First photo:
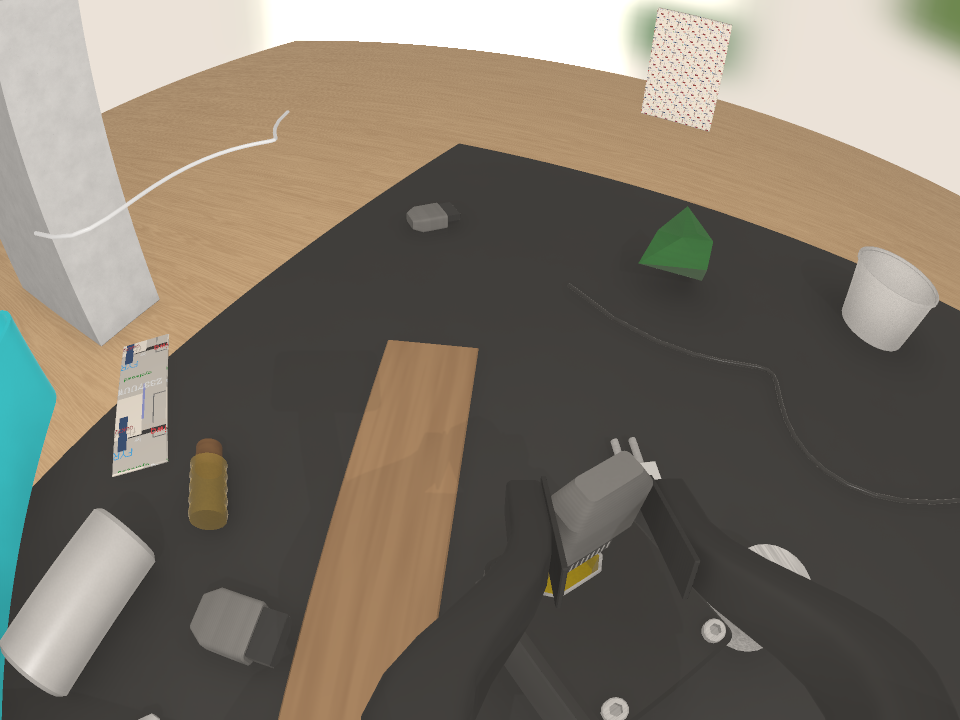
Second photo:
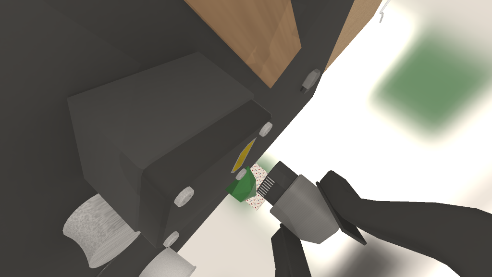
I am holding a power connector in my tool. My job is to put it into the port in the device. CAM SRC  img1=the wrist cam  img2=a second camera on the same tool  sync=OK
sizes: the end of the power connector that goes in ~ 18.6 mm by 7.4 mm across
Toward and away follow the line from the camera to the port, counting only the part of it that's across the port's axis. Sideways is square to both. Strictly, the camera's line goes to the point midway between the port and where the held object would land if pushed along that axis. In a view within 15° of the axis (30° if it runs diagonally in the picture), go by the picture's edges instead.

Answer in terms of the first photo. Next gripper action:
It's lined up and straight, so guide it straight in.
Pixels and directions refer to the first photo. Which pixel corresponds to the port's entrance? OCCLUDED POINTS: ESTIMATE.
(569, 571)
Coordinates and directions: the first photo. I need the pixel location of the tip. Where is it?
(578, 548)
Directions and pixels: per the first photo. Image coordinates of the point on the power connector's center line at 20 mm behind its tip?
(596, 507)
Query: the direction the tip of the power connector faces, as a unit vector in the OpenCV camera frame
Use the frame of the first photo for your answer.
[-0.04, 0.72, 0.69]
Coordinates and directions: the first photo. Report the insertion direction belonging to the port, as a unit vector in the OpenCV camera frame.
[-0.04, 0.72, 0.69]
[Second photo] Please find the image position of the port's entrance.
(242, 157)
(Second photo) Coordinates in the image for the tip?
(266, 178)
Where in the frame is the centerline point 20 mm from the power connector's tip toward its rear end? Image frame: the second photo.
(305, 211)
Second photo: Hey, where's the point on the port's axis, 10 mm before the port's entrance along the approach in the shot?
(260, 173)
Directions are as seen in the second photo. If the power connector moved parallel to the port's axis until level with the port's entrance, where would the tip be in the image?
(242, 157)
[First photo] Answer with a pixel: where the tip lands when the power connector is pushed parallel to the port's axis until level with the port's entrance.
(569, 570)
